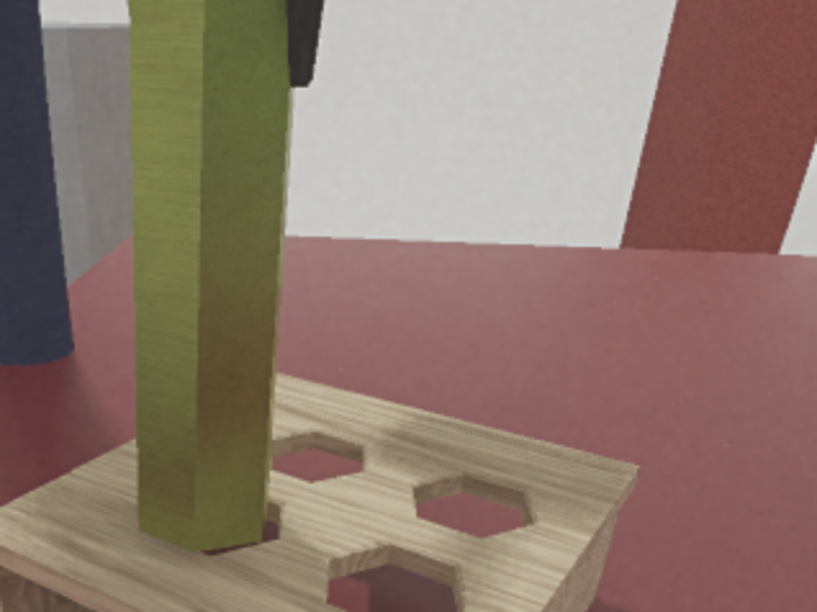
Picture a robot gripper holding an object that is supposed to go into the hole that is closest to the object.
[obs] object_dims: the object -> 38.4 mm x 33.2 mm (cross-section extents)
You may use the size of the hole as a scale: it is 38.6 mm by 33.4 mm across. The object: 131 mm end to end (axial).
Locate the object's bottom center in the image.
(205, 520)
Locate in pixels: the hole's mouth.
(220, 516)
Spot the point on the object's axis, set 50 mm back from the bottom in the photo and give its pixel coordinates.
(209, 339)
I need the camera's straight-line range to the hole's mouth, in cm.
23.3 cm
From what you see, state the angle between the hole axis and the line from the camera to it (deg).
59 deg
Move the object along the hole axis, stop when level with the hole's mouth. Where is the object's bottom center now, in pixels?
(205, 526)
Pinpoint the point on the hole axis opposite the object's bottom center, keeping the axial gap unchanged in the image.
(220, 511)
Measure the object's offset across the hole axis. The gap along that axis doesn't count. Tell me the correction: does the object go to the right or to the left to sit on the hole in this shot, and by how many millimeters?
To the right, 4 millimeters
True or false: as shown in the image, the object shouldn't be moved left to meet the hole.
True
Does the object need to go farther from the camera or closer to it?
Farther from the camera, by 5 mm.
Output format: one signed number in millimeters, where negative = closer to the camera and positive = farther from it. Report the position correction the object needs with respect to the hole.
5
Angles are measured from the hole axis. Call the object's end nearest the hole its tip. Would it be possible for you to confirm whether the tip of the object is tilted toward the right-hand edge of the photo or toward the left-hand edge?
It is tilted toward the left-hand edge.
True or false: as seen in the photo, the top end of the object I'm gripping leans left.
False
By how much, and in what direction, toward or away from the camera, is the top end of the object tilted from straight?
5° away from the camera
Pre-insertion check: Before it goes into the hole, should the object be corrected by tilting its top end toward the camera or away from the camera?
Its top end should be tilted 5° toward the camera.
